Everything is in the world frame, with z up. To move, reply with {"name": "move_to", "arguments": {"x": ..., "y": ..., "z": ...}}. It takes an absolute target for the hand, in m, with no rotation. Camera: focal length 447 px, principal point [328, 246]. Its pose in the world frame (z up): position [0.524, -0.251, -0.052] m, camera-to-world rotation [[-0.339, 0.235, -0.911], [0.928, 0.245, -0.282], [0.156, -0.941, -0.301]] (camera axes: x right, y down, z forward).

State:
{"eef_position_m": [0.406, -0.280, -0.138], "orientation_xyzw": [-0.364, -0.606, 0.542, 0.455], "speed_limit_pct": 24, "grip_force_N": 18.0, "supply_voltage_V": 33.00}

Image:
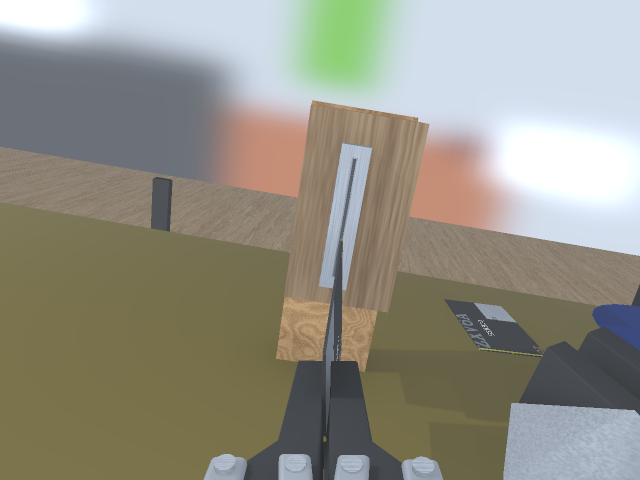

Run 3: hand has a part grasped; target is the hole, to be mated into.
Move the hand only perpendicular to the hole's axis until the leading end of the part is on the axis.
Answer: {"name": "move_to", "arguments": {"x": 0.407, "y": -0.284, "z": -0.104}}
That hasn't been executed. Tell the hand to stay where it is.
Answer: {"name": "move_to", "arguments": {"x": 0.406, "y": -0.280, "z": -0.138}}
